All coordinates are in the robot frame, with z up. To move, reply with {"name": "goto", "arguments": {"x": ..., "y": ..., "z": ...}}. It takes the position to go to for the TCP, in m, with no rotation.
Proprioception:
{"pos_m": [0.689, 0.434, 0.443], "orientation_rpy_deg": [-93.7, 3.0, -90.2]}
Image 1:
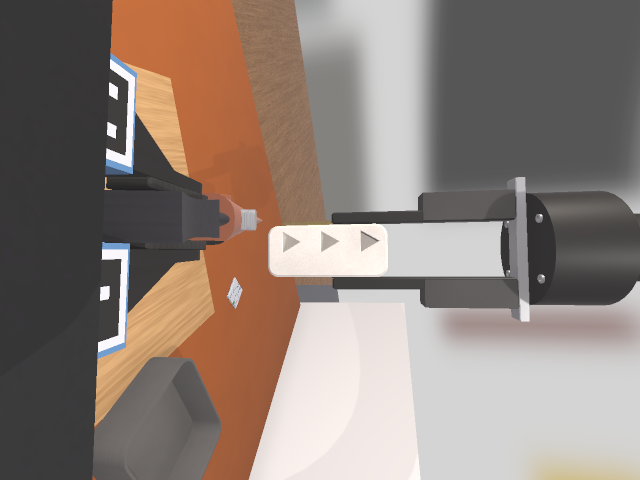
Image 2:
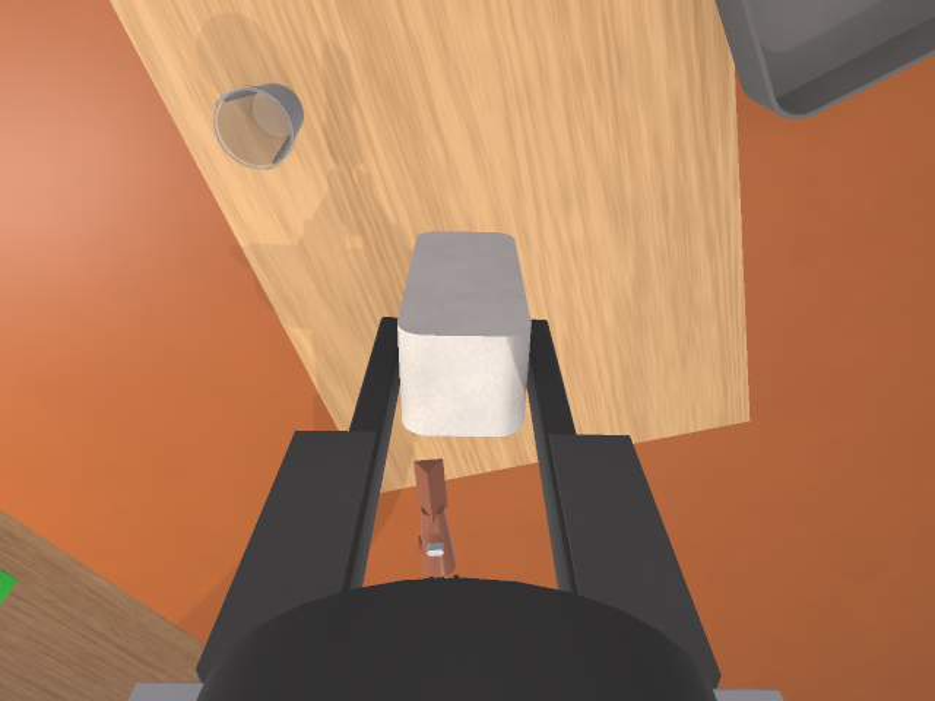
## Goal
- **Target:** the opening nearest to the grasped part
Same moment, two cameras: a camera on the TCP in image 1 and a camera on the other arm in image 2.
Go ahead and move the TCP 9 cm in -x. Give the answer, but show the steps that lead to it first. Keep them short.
Now at [0.689, 0.434, 0.443]
Move by [-0.090, 0.000, 0.000]
x: 0.689 - 0.090 = 0.599
y: 0.434 + 0.000 = 0.434
z: 0.443 + 0.000 = 0.443
=> {"name": "goto", "arguments": {"x": 0.599, "y": 0.434, "z": 0.443}}
